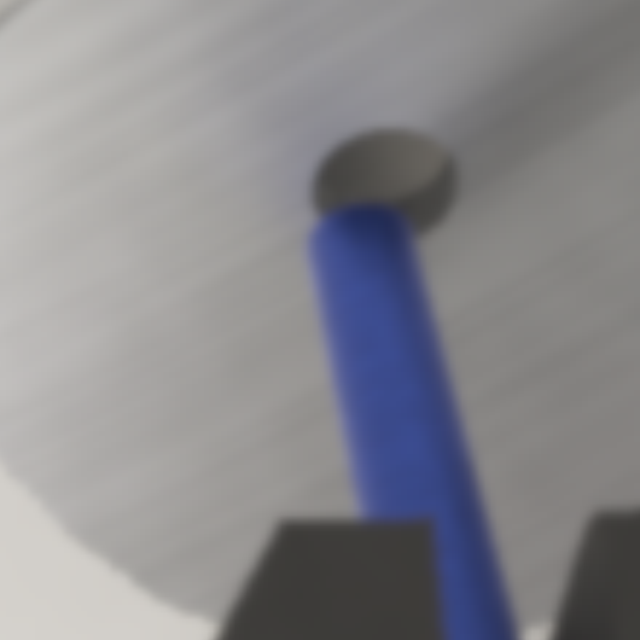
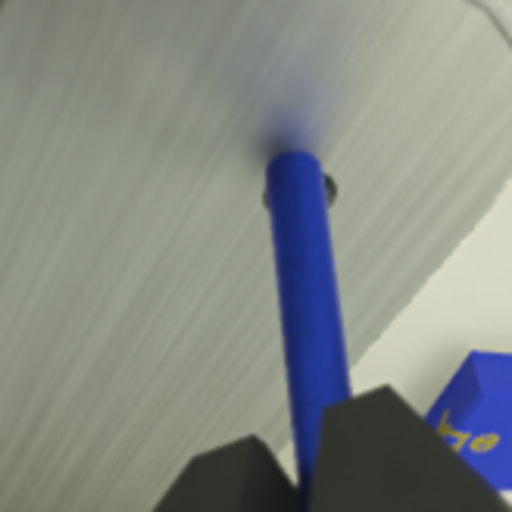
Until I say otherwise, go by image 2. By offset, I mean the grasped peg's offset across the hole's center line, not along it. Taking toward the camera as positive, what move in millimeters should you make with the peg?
-3.1 mm
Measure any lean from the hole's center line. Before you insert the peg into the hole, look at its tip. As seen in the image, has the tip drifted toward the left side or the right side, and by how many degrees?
The right side, 2 degrees
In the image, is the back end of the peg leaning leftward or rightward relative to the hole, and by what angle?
Leftward, 2°
